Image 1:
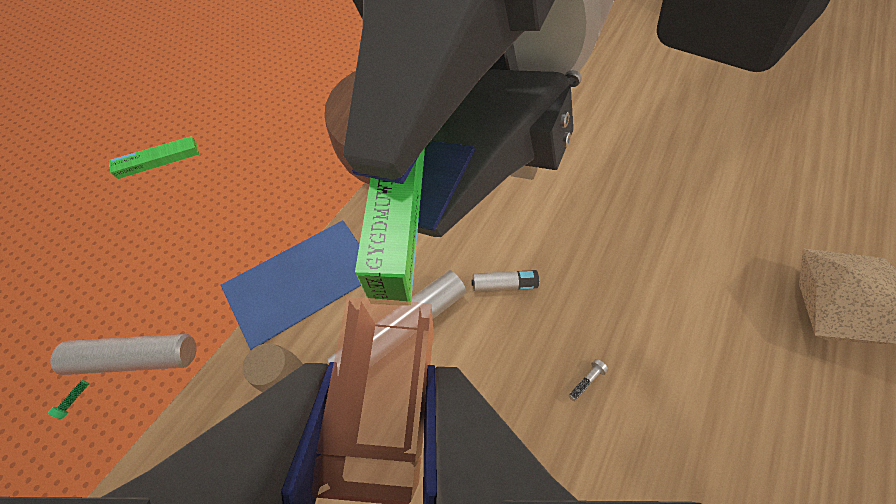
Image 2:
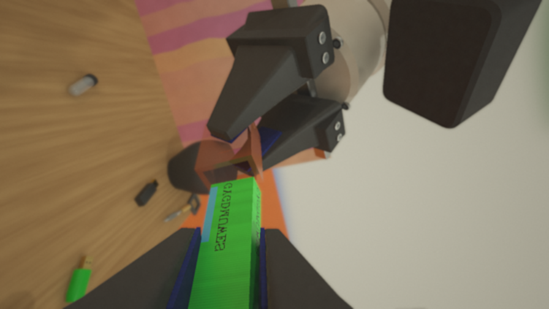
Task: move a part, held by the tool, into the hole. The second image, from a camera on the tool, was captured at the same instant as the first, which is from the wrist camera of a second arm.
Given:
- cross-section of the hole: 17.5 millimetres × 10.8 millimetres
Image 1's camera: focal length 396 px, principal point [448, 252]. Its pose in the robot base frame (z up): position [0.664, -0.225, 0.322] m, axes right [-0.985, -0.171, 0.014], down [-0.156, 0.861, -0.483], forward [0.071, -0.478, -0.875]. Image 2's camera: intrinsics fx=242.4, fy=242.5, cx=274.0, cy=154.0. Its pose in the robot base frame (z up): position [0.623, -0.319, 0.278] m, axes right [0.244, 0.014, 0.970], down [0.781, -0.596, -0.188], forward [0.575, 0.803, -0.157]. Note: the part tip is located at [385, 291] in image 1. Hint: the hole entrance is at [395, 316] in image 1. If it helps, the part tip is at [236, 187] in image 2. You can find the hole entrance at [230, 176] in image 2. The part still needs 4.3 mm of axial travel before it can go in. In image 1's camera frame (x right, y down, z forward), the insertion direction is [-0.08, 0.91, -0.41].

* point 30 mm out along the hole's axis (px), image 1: [412, 190]
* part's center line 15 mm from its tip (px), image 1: [393, 228]
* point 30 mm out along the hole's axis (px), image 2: [224, 250]
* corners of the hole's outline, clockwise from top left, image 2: [202, 172], [247, 160], [256, 179], [214, 190]
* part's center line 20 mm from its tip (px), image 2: [231, 238]
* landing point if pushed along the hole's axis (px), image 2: [237, 179]
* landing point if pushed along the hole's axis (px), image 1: [381, 312]
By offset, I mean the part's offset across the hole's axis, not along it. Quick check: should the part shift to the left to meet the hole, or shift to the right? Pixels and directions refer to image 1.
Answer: It should shift to the right.
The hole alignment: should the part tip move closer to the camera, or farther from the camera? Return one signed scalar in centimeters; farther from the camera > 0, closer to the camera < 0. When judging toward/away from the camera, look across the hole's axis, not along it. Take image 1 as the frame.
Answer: 0.14
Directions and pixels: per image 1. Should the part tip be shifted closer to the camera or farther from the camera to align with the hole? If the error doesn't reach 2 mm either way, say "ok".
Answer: ok
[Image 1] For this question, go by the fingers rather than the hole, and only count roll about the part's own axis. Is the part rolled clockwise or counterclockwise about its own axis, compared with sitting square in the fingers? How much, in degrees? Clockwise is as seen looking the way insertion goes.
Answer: 18.7° counterclockwise
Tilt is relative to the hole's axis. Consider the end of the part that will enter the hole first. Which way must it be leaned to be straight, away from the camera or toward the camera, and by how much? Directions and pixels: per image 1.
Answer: Away from the camera, 4.0°
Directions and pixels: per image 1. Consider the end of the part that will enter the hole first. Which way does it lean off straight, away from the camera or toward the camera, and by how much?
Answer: Toward the camera, 4.0°
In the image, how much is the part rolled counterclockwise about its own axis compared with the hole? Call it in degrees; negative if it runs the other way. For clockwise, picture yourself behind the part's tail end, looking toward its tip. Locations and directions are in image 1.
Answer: -0.4
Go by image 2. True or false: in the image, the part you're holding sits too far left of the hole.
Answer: False
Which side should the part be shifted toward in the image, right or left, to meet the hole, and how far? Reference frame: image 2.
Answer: Left, 2.6 mm
